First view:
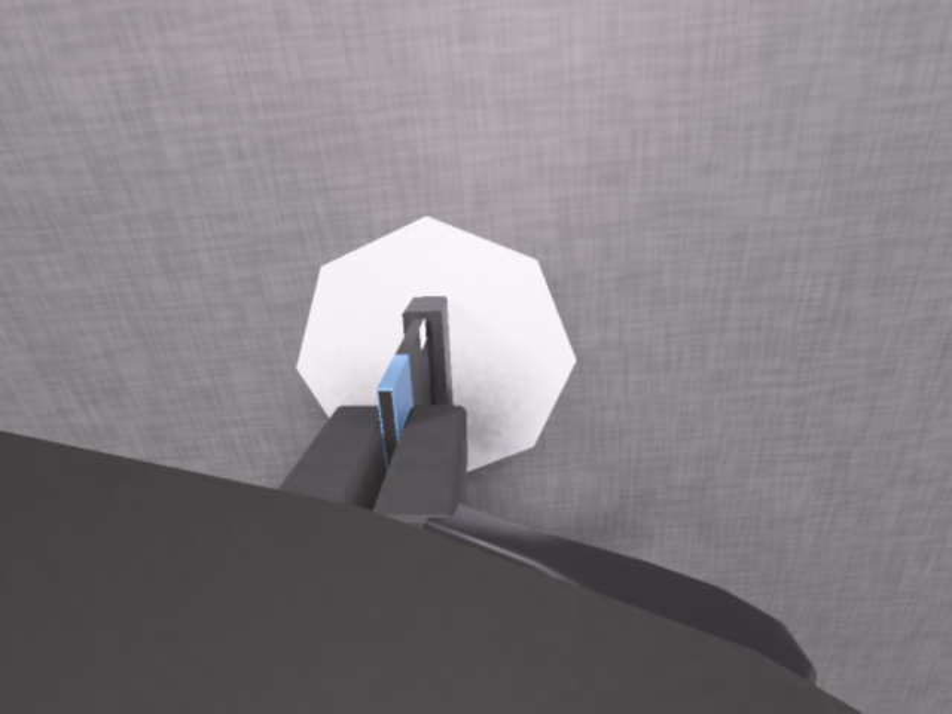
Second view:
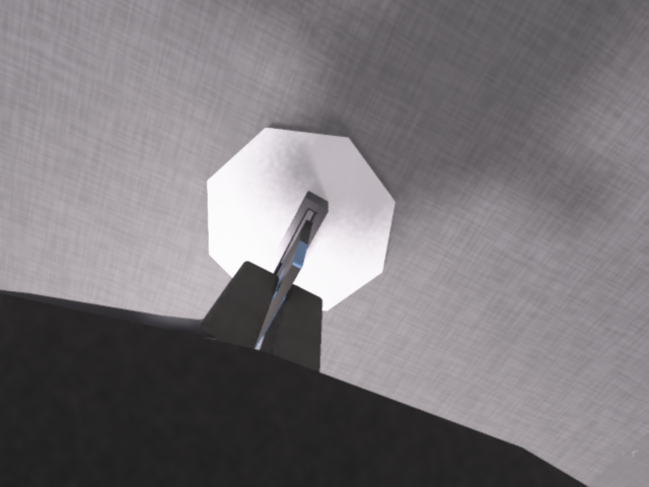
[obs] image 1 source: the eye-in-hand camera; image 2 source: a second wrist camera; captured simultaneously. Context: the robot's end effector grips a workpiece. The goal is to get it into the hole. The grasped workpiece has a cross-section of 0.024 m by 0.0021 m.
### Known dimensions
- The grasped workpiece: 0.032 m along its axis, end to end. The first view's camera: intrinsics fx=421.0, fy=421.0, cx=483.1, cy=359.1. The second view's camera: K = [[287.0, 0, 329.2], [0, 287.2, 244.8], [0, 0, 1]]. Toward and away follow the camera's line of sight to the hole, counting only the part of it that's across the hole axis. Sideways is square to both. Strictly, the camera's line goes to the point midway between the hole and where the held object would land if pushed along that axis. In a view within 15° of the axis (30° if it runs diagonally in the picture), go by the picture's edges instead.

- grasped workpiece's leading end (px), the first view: (423, 375)
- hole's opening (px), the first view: (427, 381)
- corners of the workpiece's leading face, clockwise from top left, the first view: (413, 318), (424, 318), (432, 427), (423, 427)
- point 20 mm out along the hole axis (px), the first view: (413, 430)
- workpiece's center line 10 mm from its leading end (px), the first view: (417, 397)
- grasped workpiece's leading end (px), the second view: (291, 255)
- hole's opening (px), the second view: (293, 246)
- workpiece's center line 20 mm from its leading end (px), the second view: (280, 285)
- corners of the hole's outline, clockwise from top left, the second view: (308, 210), (316, 214), (279, 280), (272, 277)
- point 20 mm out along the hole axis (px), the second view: (283, 275)
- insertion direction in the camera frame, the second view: [0.00, -0.33, 0.95]
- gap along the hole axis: 1.8 mm
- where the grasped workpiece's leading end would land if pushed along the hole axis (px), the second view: (291, 252)
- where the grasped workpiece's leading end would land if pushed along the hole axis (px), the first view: (424, 372)
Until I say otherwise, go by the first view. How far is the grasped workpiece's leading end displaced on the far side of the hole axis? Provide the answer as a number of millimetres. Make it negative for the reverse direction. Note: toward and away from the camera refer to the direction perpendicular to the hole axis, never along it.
-1.8
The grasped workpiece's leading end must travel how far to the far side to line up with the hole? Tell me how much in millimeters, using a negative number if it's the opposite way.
1.8
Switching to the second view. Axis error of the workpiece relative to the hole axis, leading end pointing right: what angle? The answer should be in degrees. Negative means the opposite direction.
0
